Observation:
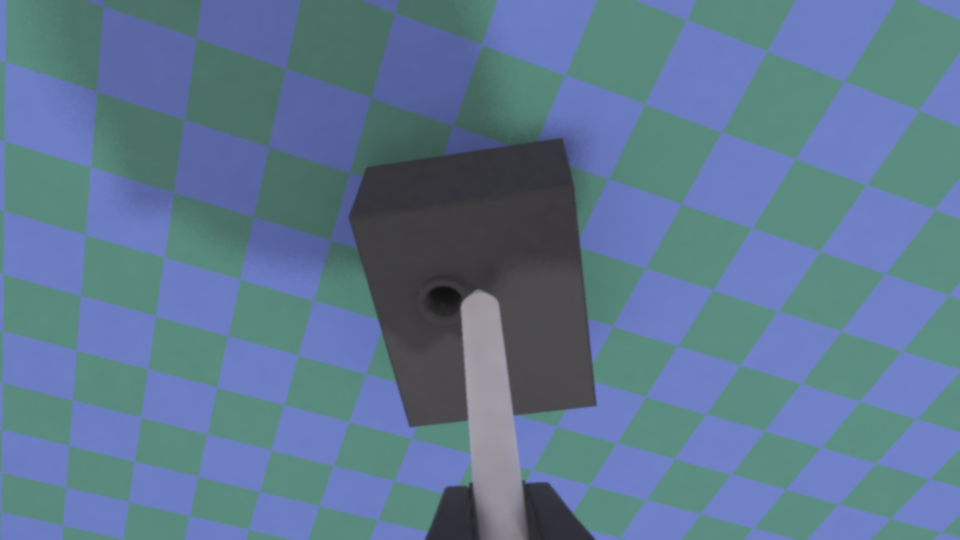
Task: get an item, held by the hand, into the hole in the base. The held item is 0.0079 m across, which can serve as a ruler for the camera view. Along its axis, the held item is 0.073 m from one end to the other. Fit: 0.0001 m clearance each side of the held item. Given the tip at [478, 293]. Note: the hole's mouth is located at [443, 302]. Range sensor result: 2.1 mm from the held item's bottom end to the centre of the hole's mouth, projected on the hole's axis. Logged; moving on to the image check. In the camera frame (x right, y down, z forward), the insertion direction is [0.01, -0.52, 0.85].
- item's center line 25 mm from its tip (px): [486, 378]
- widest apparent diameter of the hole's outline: 37 px
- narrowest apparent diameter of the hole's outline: 30 px
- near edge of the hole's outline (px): [444, 287]
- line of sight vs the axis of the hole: 34°
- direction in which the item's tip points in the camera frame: [-0.06, -0.61, 0.79]

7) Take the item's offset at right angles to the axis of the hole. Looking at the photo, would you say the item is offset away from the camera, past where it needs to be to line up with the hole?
No

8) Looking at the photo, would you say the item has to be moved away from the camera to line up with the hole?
Yes

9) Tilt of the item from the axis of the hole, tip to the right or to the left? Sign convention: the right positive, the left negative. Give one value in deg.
-5

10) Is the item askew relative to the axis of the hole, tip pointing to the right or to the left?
left

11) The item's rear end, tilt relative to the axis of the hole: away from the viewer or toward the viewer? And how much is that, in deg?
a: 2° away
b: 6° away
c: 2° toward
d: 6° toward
b
